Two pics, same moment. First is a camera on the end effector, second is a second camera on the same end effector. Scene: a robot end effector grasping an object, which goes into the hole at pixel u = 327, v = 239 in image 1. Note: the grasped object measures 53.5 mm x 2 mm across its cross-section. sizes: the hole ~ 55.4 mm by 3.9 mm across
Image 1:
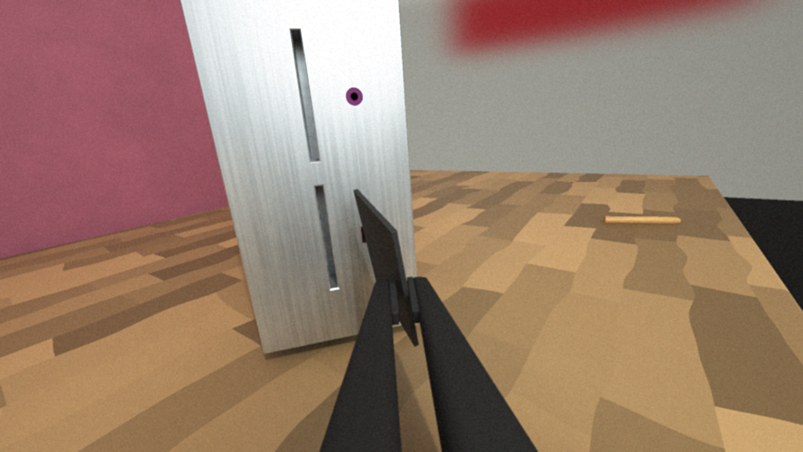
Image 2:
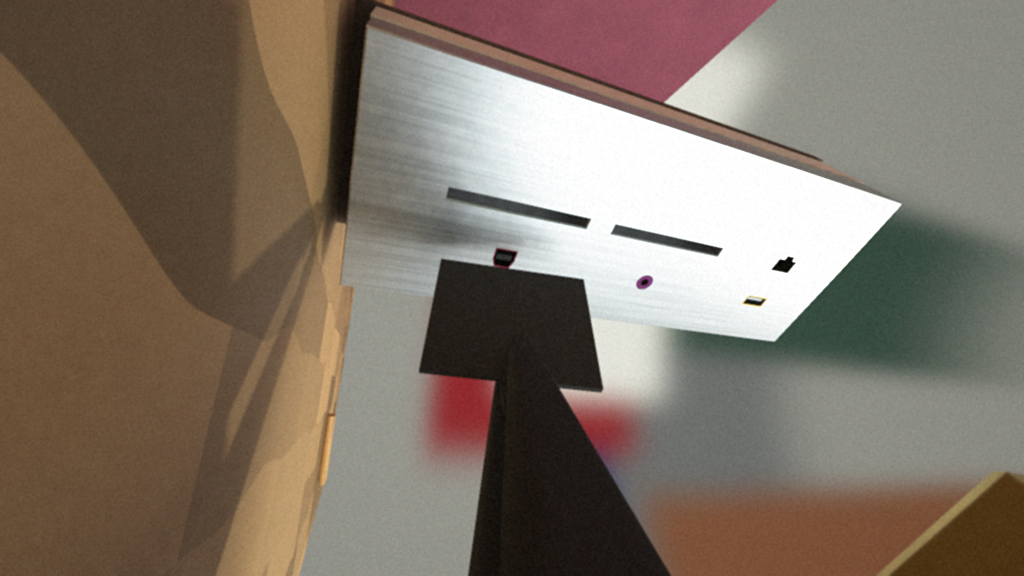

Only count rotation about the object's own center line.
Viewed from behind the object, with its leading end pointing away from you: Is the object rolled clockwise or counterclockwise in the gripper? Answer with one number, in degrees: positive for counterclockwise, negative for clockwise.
7.6
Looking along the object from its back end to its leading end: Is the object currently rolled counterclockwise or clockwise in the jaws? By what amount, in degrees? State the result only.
Counterclockwise, 7.6°
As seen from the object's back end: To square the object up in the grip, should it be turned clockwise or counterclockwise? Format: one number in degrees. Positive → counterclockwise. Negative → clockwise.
-7.6
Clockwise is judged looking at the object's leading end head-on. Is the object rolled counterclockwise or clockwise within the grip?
Clockwise
